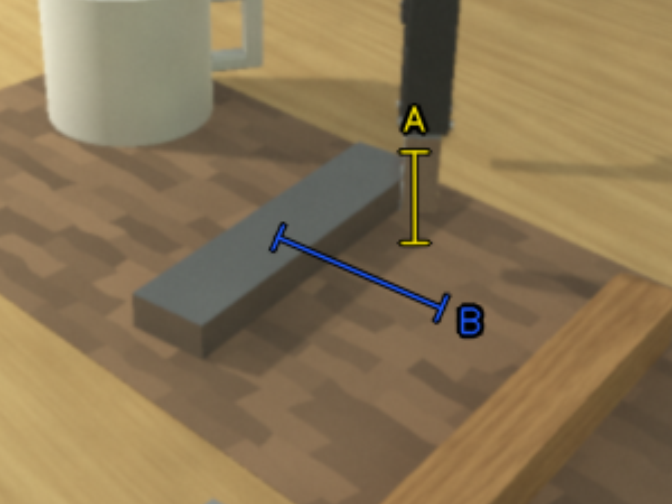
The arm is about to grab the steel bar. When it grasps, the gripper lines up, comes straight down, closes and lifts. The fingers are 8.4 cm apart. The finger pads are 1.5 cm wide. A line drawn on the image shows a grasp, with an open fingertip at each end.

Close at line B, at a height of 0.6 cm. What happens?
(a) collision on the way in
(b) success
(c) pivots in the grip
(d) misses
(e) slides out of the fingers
a
